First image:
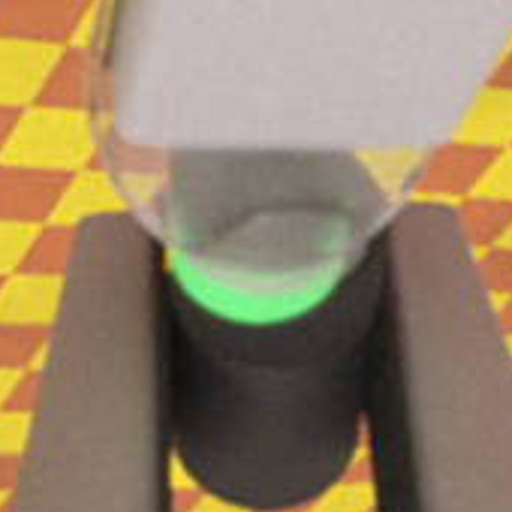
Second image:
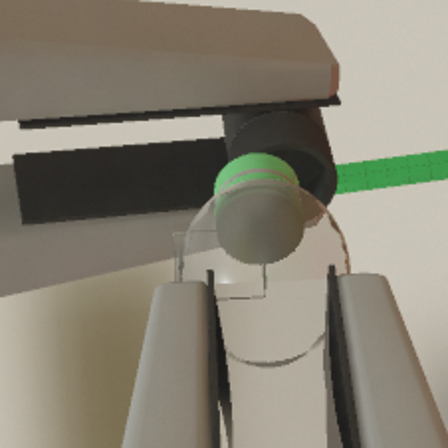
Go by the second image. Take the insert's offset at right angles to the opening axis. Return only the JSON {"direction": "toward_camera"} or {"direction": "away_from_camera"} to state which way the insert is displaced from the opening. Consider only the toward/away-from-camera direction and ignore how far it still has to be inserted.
{"direction": "toward_camera"}
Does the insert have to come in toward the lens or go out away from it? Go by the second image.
out
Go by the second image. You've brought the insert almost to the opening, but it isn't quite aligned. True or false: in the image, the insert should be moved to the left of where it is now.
False
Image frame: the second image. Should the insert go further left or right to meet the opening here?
right
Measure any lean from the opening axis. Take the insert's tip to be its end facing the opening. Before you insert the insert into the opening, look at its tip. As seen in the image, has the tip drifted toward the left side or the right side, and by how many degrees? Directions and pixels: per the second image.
The right side, 2.0 degrees
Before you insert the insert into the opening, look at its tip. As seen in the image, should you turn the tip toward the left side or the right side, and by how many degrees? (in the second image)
The left side, 2.0 degrees
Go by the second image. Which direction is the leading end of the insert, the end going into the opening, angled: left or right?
right
